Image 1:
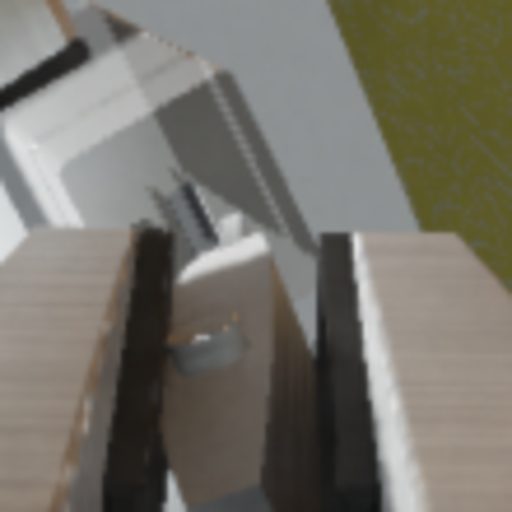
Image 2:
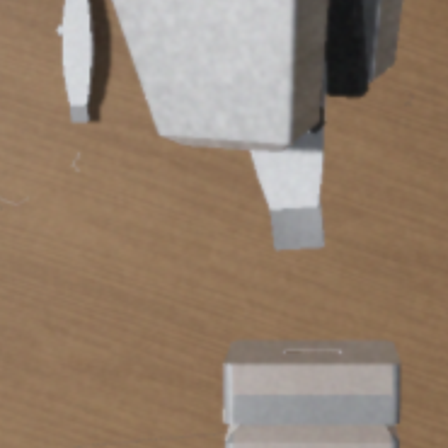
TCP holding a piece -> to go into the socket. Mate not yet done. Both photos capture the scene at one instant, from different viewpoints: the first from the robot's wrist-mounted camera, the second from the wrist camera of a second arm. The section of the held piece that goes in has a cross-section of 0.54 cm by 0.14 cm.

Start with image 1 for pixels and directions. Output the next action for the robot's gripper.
Tilt the piece's tail end 20 degrees right and 4 degrees toward the top of the picture, pivoting on its tip. Turn it 4 degrees counterclockwise, as seen from its tail end. Shift the piece 0.5 mm right and 1.3 mm toward the bottom of the picture. Then slide it straight in.
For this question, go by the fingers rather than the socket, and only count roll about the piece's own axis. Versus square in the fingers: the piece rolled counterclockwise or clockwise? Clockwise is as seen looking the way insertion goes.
Counterclockwise
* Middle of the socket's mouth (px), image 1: (197, 225)
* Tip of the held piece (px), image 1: (245, 249)
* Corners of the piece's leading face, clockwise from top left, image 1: (220, 218), (240, 210), (270, 280), (250, 287)
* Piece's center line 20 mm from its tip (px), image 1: (243, 360)
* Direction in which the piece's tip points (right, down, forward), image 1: [-0.01, -0.31, 0.95]
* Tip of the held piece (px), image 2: (299, 246)
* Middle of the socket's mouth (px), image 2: (312, 351)
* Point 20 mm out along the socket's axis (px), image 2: (312, 170)
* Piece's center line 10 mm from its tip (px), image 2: (291, 161)
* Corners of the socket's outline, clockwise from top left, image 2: (284, 350), (340, 350), (340, 353), (284, 353)
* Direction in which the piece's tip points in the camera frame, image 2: [0.09, 0.80, 0.59]
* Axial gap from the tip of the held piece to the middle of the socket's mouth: 11.7 mm
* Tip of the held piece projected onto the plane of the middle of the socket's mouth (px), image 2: (300, 351)
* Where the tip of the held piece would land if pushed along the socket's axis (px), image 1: (190, 209)
